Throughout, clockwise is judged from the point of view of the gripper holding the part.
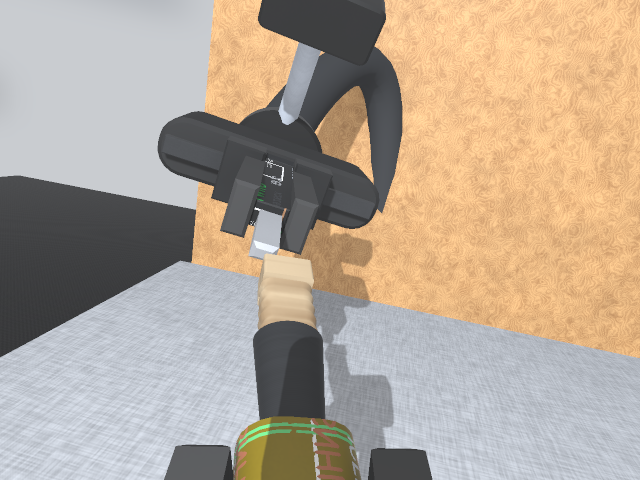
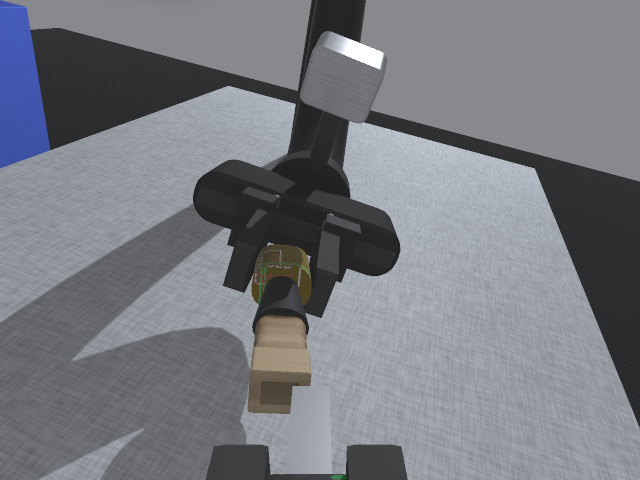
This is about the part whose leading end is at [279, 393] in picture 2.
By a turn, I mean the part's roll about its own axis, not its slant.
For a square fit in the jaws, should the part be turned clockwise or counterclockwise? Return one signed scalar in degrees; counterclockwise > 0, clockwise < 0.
13
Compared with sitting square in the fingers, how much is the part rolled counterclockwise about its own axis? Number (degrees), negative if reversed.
-13
